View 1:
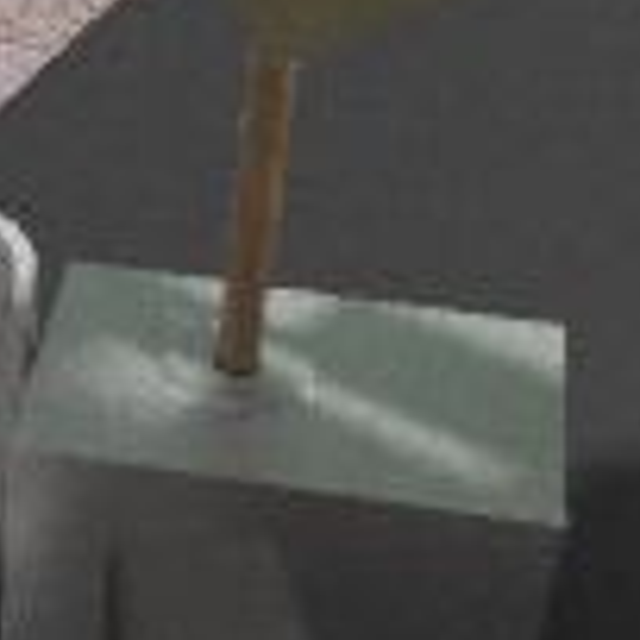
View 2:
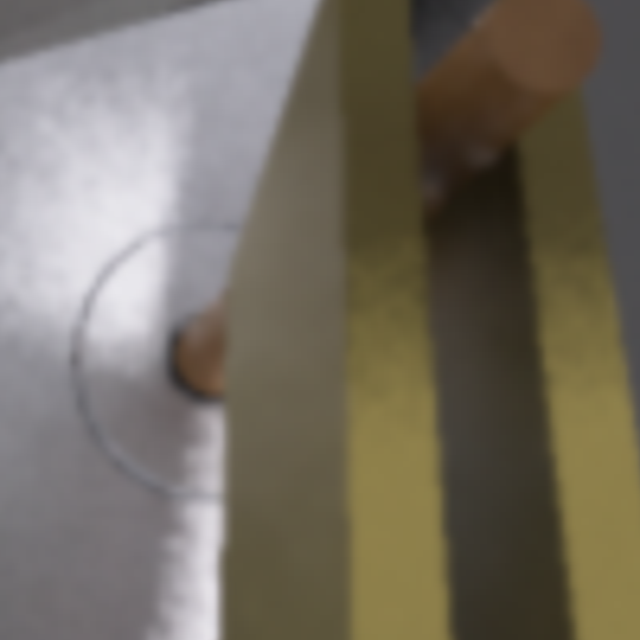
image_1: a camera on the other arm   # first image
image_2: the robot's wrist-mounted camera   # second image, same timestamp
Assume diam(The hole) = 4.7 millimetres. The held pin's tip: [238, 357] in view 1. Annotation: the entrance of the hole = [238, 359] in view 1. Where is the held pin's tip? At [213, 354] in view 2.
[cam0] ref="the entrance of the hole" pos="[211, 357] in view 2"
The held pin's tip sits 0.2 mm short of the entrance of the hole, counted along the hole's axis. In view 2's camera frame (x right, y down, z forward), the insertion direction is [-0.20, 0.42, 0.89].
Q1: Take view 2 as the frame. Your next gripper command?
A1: It's lined up and straight, so push it straight in.
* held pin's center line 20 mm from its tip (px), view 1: [258, 187]
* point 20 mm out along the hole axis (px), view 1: [258, 189]
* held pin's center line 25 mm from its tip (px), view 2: [303, 267]
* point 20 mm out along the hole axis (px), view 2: [280, 289]
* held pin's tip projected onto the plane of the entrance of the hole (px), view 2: [212, 355]
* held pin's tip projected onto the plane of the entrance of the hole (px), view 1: [238, 358]
